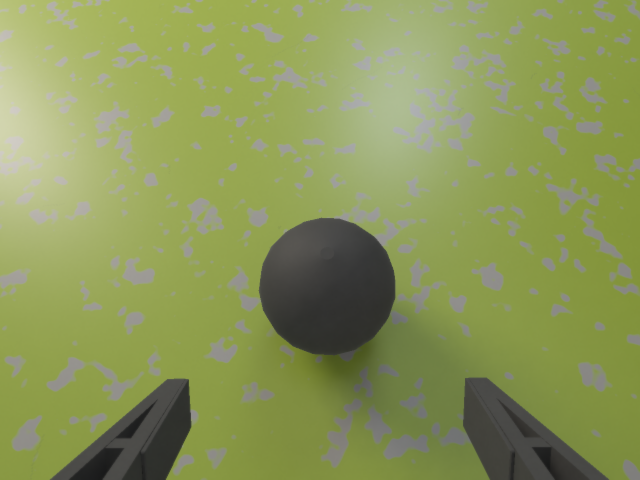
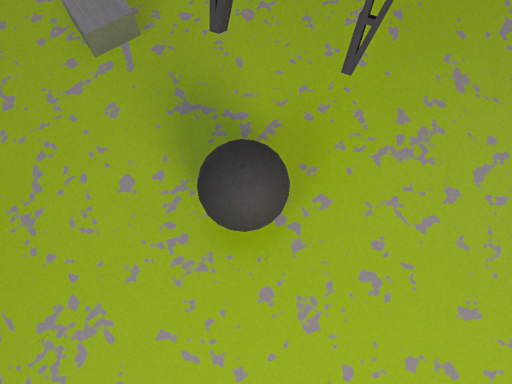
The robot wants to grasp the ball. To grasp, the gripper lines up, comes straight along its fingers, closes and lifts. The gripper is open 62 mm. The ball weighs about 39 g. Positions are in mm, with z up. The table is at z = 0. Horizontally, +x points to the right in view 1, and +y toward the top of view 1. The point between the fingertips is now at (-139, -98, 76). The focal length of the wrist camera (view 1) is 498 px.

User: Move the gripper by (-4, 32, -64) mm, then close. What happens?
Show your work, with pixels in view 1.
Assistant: Open fingertips: (231, 352) and (398, 351)
Their height above the table: 12 mm
Way in: clear.
The fingers overlap it by 13 mm from their tips.
They only catch its edge, so the first finger pushes it aside.
Answer: A finger catches its edge, and pushes it aside.

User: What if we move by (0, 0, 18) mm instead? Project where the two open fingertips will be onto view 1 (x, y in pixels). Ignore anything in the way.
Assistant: (168, 383) and (485, 382)

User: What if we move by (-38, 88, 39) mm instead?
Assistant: (48, 6) and (296, 3)

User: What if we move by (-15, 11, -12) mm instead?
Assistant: (149, 371) and (389, 370)
